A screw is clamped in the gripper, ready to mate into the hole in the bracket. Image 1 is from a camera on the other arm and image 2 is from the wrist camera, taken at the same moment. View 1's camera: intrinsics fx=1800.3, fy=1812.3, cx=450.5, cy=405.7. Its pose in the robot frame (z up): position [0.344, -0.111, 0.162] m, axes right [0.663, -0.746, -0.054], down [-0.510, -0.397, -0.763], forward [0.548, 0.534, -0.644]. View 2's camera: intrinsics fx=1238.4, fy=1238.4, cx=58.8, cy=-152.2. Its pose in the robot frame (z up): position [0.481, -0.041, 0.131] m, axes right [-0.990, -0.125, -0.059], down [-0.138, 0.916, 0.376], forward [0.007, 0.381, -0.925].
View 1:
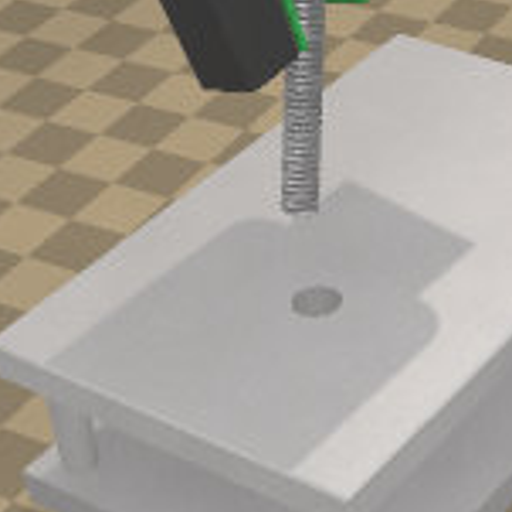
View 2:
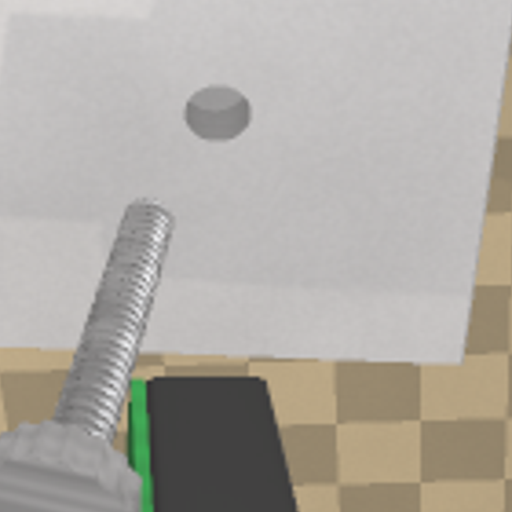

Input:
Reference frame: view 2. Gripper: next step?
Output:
Swing the screw's rear end 12° right, pivoting on its leading end. Move the screw 7.1 mm right and 6.2 mm toward the camera. Then slide it straight in.
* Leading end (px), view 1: (299, 209)
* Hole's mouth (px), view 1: (316, 301)
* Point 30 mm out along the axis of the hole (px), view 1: (289, 91)
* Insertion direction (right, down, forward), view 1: [0.05, 0.76, 0.64]
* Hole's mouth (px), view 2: (217, 113)
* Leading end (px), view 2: (149, 218)
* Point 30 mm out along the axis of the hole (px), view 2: (241, 341)
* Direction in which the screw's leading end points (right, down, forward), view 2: [0.26, -0.36, 0.90]
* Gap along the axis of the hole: 7.6 mm
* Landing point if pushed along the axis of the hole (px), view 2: (148, 168)
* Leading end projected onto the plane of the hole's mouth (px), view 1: (306, 258)
